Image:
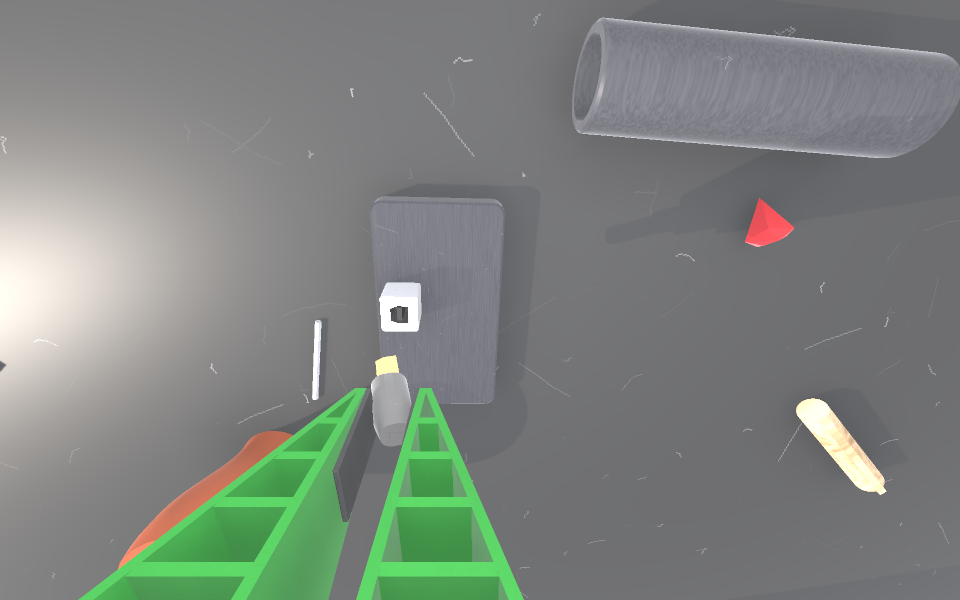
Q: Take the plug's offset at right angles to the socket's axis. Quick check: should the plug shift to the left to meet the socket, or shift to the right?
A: It should shift to the left.
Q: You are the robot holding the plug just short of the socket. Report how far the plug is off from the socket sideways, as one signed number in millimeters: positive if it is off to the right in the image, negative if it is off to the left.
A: +0.9 mm
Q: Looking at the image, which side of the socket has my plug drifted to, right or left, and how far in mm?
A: Right, 0.9 mm
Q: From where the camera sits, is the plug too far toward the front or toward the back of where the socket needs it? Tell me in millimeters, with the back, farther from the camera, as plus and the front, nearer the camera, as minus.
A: +2.4 mm
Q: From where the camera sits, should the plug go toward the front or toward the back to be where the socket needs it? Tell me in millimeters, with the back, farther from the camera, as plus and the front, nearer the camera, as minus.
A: -2.4 mm
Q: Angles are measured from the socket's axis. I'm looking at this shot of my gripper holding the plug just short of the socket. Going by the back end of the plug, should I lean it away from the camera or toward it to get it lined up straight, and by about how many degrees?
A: Away from the camera, 4.7°
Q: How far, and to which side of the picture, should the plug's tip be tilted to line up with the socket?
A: 12.5° to the right
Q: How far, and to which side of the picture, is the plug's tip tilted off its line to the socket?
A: 12.5° to the left
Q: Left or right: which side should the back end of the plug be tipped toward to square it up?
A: Left
